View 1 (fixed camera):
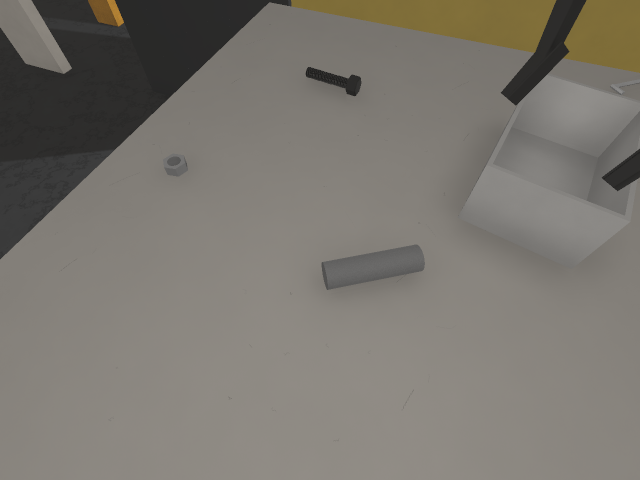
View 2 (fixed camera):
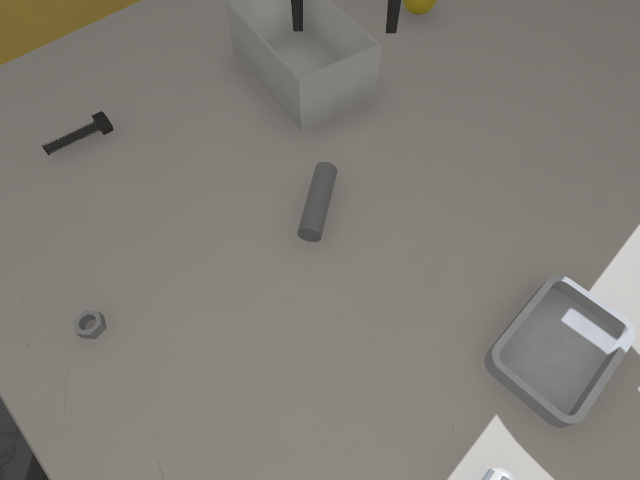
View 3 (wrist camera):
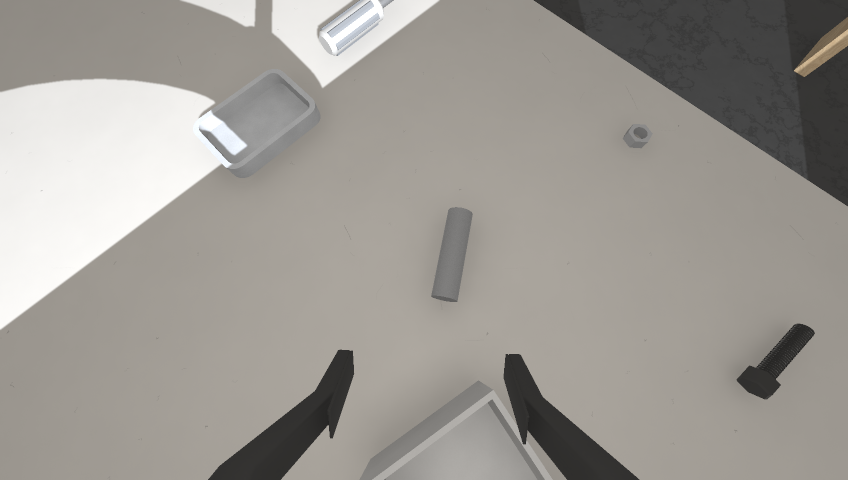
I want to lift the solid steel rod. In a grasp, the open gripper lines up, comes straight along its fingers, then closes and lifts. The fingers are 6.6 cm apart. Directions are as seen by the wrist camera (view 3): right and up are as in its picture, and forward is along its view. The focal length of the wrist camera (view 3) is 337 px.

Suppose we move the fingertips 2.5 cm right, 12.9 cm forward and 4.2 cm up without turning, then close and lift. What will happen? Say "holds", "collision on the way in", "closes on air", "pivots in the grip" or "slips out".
holds

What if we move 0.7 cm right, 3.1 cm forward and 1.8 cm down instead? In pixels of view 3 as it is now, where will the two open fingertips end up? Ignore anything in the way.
(379, 375) and (504, 378)

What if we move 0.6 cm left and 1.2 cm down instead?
(339, 389) and (489, 393)

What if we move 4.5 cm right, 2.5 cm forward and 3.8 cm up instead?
(450, 271) and (579, 273)

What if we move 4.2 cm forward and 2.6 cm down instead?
(369, 380) and (486, 383)
